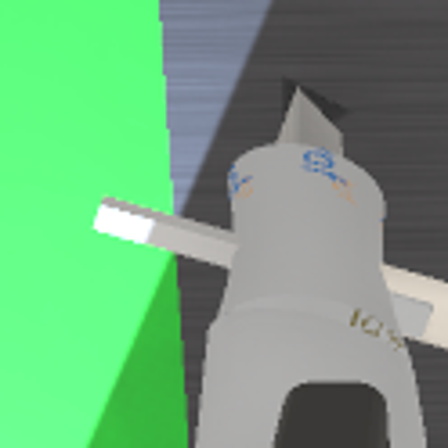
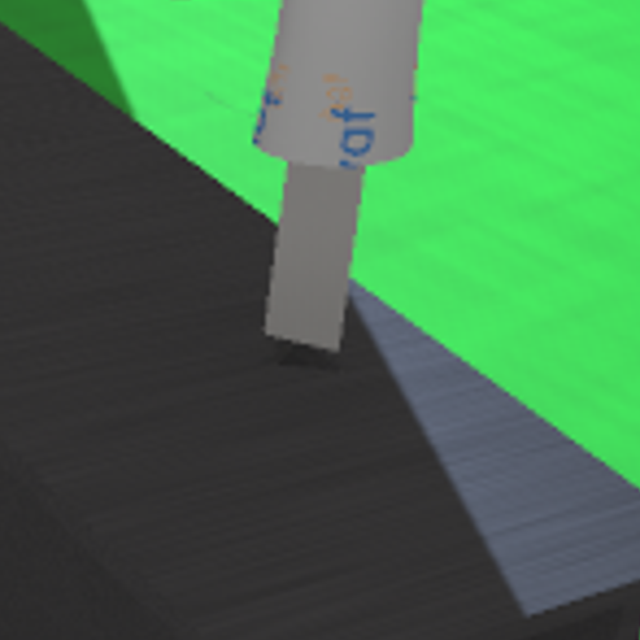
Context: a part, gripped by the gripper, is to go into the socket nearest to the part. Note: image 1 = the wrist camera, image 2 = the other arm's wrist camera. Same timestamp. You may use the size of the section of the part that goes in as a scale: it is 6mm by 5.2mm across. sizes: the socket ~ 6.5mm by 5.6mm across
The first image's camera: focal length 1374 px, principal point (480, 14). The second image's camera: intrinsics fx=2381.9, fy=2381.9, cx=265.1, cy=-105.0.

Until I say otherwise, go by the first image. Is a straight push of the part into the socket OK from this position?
No. Swing the part's back end 6 degrees left, pivoting on its tip. Roll it 22 degrees counterclockwise, as seen from its back end. Then guide it straight in.
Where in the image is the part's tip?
(304, 121)
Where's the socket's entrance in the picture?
(306, 113)
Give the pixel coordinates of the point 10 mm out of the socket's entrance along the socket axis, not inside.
(296, 153)
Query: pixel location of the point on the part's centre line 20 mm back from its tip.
(307, 211)
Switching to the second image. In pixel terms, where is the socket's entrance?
(302, 353)
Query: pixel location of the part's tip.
(306, 332)
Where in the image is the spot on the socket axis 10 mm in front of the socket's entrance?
(327, 238)
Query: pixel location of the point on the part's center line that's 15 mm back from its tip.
(330, 161)
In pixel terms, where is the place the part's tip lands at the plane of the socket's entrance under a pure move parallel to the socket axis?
(301, 352)
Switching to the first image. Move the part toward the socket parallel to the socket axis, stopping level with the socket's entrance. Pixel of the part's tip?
(306, 114)
